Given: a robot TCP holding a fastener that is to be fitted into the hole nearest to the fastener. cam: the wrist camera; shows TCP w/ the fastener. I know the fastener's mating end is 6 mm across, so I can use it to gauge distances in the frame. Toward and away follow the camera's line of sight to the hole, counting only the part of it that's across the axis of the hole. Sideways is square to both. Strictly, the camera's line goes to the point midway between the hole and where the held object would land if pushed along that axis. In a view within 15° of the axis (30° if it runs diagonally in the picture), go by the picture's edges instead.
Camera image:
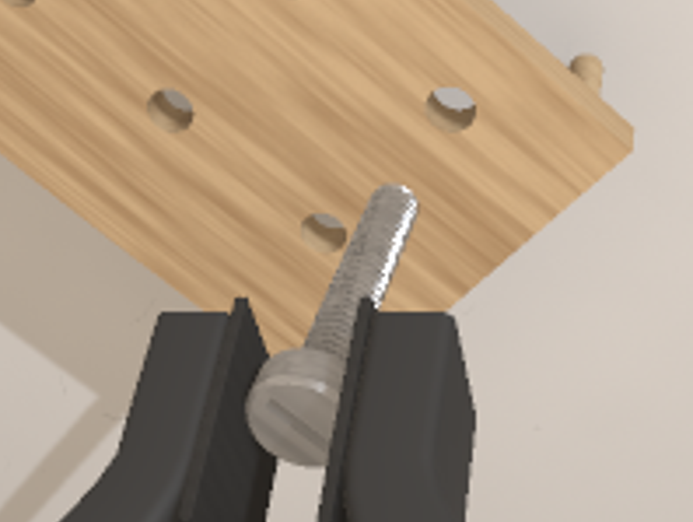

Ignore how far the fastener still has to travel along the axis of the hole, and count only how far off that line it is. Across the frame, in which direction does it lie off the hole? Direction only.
left

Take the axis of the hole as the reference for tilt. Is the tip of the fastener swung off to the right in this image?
Yes.

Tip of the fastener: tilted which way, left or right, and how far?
3.0° to the right
